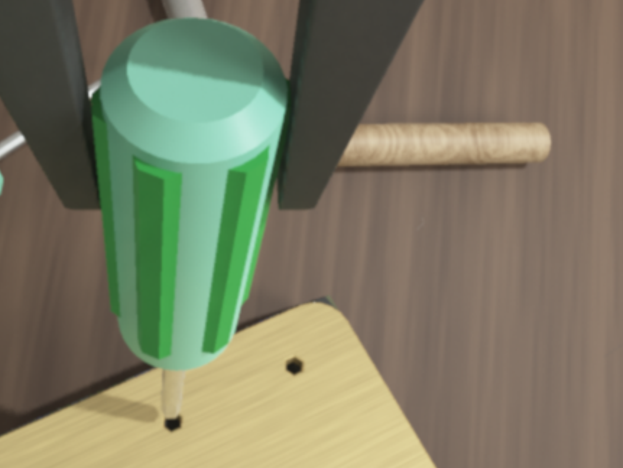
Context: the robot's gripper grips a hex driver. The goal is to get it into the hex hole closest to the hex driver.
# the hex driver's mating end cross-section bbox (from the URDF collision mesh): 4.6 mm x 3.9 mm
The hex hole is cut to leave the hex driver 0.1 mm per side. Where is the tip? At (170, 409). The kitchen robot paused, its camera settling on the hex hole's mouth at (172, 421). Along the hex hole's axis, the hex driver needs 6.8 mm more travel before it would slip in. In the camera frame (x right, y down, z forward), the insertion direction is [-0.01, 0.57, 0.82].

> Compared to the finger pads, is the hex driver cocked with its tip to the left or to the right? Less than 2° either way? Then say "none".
left
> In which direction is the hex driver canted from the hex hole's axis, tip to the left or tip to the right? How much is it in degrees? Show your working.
Tip at (170, 409)
50 mm back along its center line: (176, 324)
If it were straight, that would be at (164, 322)
The difference has a component of 11.9 px to the right
At about 5.6 px/mm, that's 11.9 / 5.6 = 2.1 mm
Its rear end leans asin(2.1 / 50) = 2° that way, so its tip points to the left
Final answer: left, 2°
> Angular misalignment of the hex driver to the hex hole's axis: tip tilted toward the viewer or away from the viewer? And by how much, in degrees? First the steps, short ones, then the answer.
If it were straight, the hex driver would be seen about 18° from end-on
It's seen about 17° from end-on
Its rear end leans 18 - 17 = 1° toward the viewer, so its tip points away from the viewer
Final answer: away, 1°
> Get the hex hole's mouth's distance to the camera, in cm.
20.2 cm
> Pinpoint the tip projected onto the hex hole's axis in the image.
(171, 412)
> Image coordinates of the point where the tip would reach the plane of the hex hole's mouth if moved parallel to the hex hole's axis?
(171, 418)
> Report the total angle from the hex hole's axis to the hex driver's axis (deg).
3°
